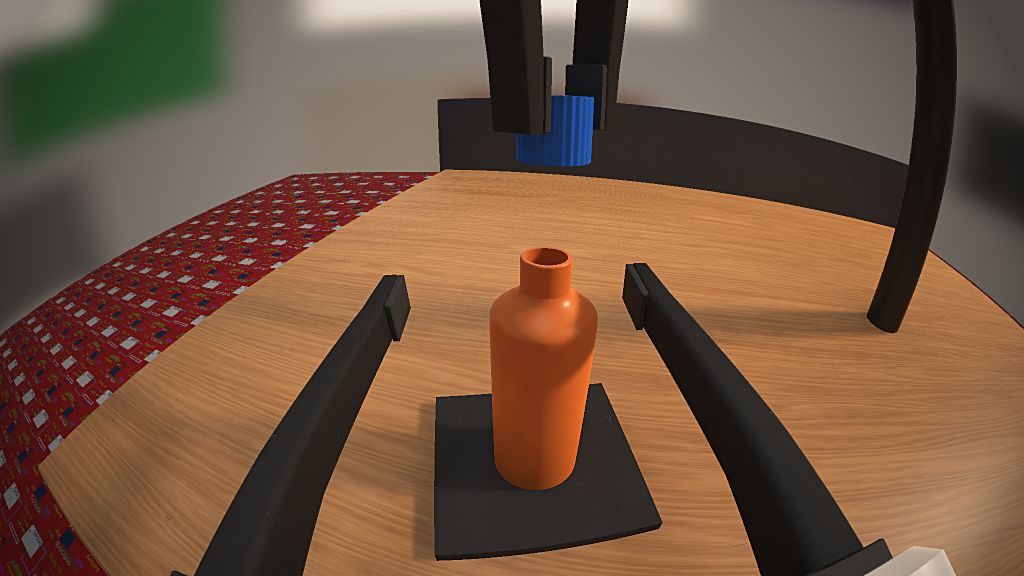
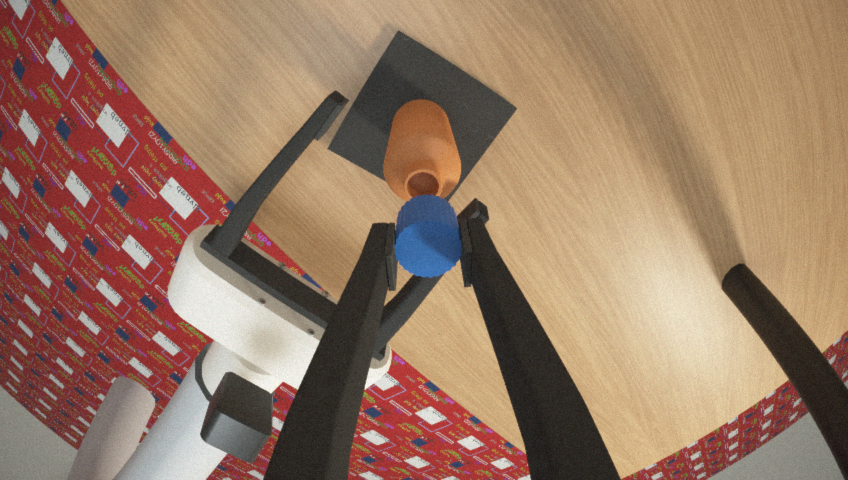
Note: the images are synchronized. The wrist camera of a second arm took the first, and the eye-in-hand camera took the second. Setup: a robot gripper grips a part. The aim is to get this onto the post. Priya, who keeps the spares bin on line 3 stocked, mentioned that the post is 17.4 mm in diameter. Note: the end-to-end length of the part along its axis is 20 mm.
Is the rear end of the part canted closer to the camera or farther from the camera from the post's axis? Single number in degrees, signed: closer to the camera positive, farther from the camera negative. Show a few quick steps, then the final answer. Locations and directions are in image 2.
Leading end at [426, 221]
10 mm back along its center line: [427, 235]
If it were straight, that would be at [427, 235]
The difference has a component of 0.0 px farther from the camera
At about 2.44 px/mm, that's 0.0 / 2.44 = 0.0 mm
Its rear end leans asin(0.0 / 10) = 0° that way
So: 0
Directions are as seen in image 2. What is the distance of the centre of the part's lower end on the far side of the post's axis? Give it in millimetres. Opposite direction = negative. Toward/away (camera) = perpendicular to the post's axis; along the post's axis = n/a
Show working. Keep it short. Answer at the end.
Image 2: leading end at [426, 221], post at [422, 186]
Image 1: leading end at [553, 159], post at [546, 256]
Let g be the gap along the axis, d the offset away from image 2's camera, and s the offset to the right in image 2
s ≈ 1.0 mm
In image 2 it looks 13.1 mm out along the axis: 0.4 g + 0.92 d - 0.01 s = 13.1
In image 1 it looks 29.5 mm out along the axis: 0.92 g - 0.27 d + 0.29 s = 29.5
Solving: g = 31.9 mm, d = 0.4 mm
So: 0.4
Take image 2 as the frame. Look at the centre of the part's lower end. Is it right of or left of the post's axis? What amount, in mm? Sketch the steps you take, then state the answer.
Leading end at [426, 221], post at [422, 186]
Gap along the axis ≈ 31.9 mm
Pushed straight on, it lands at [425, 187]
Its miss has a component of 2.3 px right
Scale that way ≈ 2.25 px/mm
Offset = 2.3 / 2.25 = 1.0 mm
So: right, 1.0 mm
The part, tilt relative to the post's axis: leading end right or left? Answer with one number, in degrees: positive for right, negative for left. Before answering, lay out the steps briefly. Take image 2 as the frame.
Leading end at [426, 221]
10 mm back along its center line: [427, 235]
If it were straight, that would be at [427, 235]
The difference has a component of 0.0 px right
At about 2.83 px/mm, that's 0.0 / 2.83 = 0.0 mm
Its rear end leans asin(0.0 / 10) = 0° that way
So: 0
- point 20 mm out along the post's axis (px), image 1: [549, 197]
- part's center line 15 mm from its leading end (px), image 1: [554, 110]
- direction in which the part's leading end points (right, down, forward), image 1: [0.00, 0.88, 0.47]
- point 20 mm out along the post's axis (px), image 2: [423, 206]
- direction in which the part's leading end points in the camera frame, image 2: [-0.02, -0.52, 0.85]
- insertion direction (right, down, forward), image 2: [-0.02, -0.52, 0.85]
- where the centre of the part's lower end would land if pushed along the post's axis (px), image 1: [549, 255]
